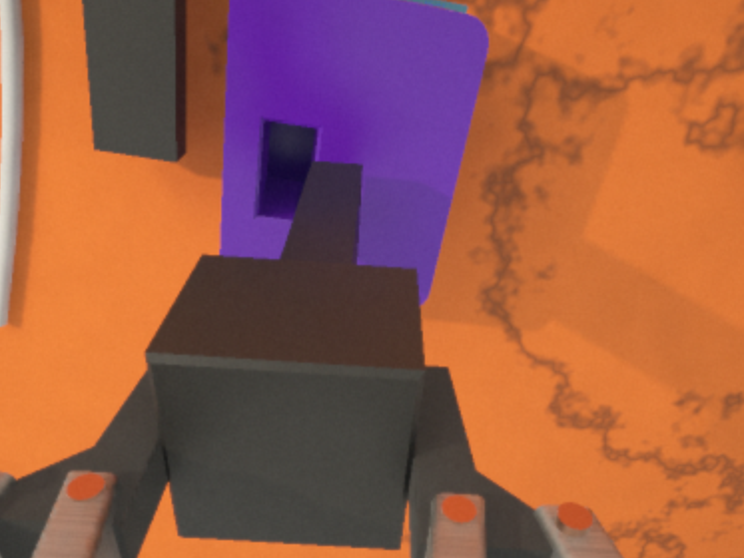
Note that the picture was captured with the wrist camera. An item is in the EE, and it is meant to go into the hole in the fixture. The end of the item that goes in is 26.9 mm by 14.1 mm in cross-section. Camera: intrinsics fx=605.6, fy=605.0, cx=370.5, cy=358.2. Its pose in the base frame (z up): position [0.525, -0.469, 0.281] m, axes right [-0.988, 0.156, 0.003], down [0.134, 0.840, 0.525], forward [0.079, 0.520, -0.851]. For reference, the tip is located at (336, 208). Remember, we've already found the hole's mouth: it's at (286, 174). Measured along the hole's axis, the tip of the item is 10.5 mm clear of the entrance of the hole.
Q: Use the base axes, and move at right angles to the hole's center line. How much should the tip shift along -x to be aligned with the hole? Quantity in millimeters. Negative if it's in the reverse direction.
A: -13

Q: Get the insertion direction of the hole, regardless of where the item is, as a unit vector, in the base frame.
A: [0.07, -0.02, -1.00]

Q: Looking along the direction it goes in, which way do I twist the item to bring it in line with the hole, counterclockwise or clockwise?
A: Twist it 6° clockwise.

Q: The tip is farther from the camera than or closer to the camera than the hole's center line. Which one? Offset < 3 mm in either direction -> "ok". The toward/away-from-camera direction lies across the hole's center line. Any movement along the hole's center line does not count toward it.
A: farther

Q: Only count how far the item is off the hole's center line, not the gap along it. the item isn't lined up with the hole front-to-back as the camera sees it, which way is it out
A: back, away from the camera

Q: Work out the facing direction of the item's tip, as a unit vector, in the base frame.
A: [-0.03, -0.05, -1.00]

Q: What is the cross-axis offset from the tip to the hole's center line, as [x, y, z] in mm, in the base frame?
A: [13.0, -9.4, 1.2]

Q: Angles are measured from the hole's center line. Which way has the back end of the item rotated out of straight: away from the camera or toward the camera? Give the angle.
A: Away from the camera, 3°

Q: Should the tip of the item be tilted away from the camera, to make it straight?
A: Yes

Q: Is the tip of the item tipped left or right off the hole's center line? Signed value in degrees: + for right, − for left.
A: 6

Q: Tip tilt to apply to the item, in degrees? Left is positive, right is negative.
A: +6°
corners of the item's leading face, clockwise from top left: (312, 160), (362, 164), (358, 252), (312, 248)
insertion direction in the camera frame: [-0.08, -0.53, 0.84]
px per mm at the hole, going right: 3.4
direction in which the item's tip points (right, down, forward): [0.02, -0.57, 0.82]
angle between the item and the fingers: 0°
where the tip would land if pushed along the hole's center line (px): (335, 197)
